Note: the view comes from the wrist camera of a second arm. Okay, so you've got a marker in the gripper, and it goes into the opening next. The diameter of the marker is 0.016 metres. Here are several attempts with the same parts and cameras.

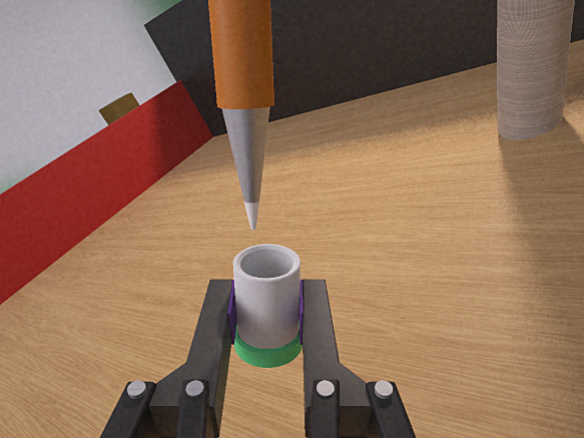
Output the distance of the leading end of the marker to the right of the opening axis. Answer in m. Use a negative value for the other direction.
-0.004
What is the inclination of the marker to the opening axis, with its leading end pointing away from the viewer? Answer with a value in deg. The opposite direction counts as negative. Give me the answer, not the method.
-7
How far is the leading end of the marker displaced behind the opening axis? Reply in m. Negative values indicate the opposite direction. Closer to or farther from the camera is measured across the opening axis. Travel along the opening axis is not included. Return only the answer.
0.003
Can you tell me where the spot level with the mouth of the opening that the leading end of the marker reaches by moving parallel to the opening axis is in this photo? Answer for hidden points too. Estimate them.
(254, 256)
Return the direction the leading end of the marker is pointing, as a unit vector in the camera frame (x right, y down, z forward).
[0.02, 0.91, 0.41]

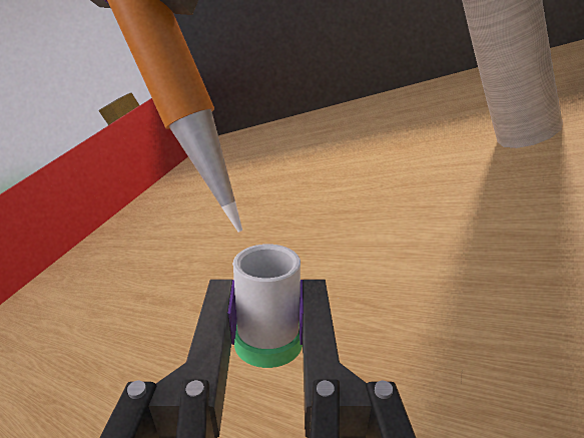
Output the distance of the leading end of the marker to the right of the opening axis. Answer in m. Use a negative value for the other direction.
-0.008
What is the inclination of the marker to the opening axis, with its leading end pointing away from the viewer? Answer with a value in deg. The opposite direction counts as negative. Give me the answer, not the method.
-22
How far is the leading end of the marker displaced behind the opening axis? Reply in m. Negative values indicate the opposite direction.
0.005
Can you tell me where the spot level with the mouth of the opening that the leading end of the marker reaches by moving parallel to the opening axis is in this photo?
(241, 254)
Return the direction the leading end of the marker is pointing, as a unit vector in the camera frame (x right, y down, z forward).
[0.38, 0.90, 0.18]

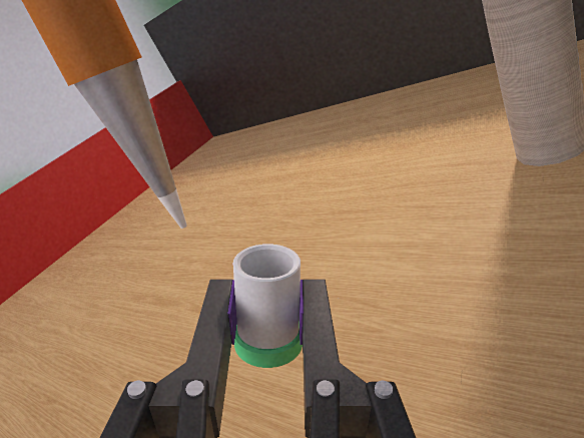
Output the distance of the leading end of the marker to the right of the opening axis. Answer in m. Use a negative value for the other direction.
-0.022
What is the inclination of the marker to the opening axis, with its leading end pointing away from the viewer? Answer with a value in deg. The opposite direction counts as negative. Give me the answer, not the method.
-6
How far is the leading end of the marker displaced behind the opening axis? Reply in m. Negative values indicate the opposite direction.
-0.023
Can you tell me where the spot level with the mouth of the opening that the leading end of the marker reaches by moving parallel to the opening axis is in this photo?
(195, 312)
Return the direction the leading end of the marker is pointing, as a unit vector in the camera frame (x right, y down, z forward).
[0.33, 0.83, 0.44]

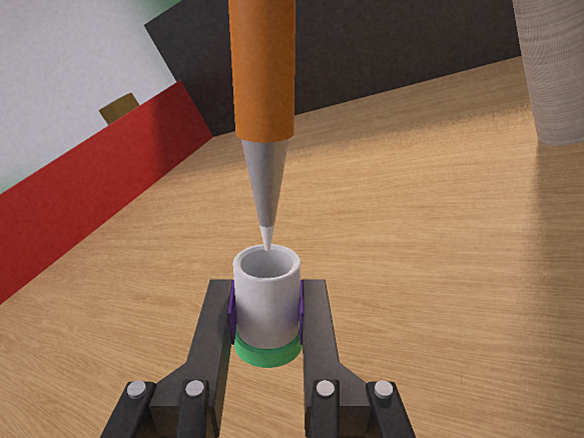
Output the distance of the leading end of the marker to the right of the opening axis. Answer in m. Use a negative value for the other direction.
0.000
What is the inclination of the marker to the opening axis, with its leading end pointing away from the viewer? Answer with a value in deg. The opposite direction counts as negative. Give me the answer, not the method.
0
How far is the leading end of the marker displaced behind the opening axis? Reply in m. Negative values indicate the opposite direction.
0.000
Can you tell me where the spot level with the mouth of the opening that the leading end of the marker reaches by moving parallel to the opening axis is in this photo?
(267, 261)
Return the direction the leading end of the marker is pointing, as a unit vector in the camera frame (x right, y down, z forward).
[-0.01, 0.85, 0.52]

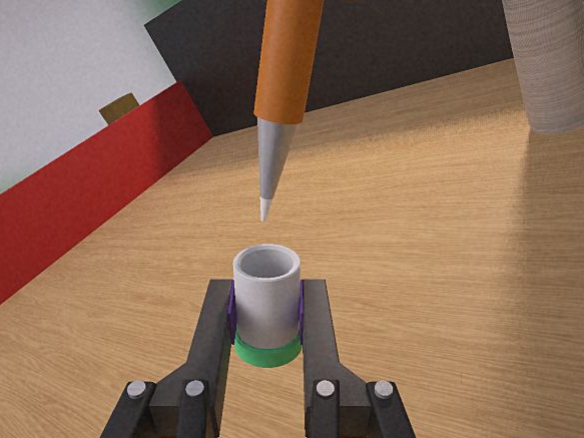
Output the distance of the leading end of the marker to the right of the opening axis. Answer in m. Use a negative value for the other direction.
-0.001
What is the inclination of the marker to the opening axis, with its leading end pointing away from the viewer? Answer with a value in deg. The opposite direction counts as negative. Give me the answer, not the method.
-1
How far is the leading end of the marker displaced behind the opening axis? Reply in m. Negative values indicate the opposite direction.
0.023
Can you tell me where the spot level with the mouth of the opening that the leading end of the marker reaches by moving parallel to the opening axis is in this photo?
(263, 226)
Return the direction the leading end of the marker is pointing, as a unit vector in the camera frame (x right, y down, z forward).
[-0.16, 0.86, 0.49]

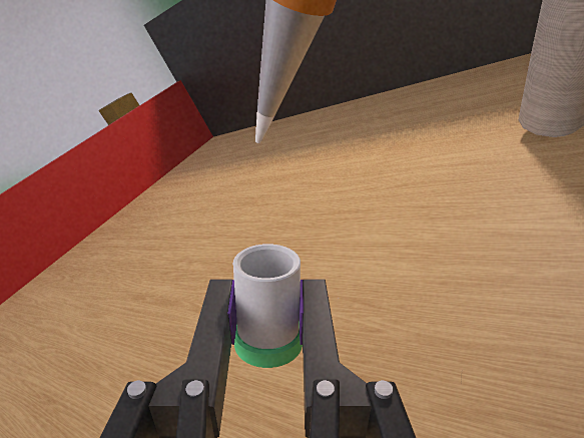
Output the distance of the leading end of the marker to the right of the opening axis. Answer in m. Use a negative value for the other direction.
-0.002
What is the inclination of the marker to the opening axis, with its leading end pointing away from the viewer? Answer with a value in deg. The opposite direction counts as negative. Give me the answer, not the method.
16
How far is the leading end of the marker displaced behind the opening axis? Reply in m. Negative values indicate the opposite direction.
-0.002
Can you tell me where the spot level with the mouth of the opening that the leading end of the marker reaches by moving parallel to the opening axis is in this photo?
(261, 264)
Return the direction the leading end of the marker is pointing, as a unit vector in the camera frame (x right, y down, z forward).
[-0.28, 0.66, 0.70]

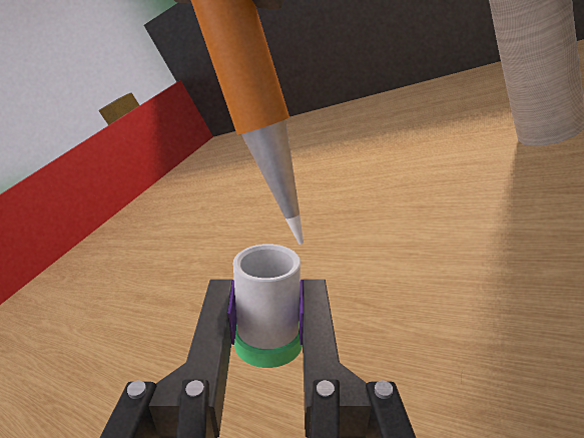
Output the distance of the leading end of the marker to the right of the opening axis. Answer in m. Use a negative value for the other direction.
0.011
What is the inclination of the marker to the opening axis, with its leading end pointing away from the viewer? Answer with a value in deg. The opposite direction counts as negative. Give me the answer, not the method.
-13
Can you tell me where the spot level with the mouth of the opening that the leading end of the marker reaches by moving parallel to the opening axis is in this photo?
(300, 260)
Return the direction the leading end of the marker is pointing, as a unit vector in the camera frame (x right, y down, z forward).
[0.30, 0.90, 0.31]
